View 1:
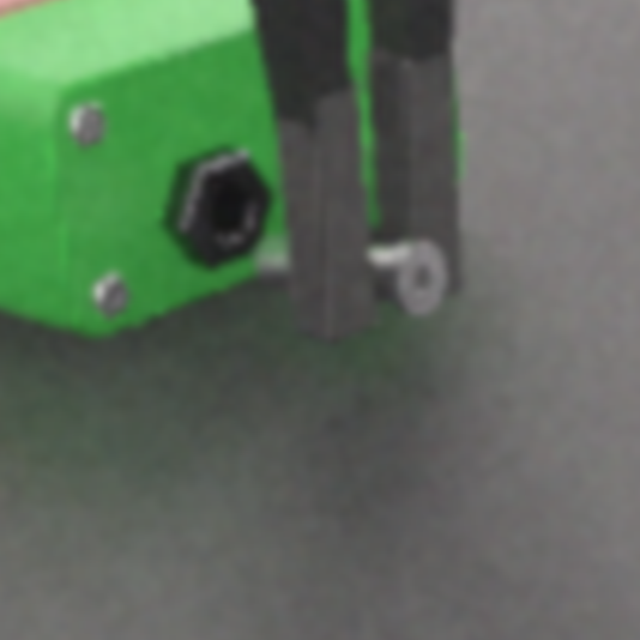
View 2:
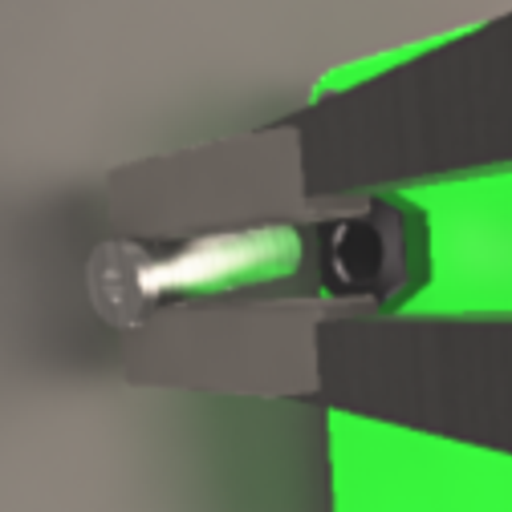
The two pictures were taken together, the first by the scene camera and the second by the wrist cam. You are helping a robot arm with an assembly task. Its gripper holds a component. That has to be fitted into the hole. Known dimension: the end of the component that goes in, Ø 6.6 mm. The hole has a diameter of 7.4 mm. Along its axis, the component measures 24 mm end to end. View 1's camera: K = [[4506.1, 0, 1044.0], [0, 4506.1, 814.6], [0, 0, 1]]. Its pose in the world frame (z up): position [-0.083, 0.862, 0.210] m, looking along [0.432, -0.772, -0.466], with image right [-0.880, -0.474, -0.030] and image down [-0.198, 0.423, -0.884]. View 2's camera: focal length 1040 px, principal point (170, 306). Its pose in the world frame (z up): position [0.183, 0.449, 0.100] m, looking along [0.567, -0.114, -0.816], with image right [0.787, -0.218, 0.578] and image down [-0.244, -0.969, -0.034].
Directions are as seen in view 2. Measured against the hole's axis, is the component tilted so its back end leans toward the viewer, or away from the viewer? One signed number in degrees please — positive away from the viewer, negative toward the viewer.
-5
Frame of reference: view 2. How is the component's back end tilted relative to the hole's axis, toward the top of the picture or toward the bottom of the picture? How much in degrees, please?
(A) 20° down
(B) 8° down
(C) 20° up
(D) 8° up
B
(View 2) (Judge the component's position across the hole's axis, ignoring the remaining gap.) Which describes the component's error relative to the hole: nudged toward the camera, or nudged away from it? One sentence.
It's nudged away from the camera.
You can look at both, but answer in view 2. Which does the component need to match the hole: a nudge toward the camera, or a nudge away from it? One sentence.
It needs a nudge toward the camera.
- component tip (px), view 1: (272, 261)
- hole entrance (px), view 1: (231, 212)
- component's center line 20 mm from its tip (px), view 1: (395, 275)
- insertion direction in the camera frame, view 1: [-0.77, -0.27, 0.57]
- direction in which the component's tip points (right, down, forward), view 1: [-0.85, -0.15, 0.50]
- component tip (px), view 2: (278, 248)
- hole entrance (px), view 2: (357, 251)
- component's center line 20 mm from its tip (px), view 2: (145, 277)
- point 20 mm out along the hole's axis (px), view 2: (222, 256)
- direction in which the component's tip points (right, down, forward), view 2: [0.75, -0.19, 0.63]
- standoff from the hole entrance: 8.1 mm
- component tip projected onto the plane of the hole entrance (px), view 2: (330, 246)
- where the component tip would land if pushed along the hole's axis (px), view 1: (229, 248)
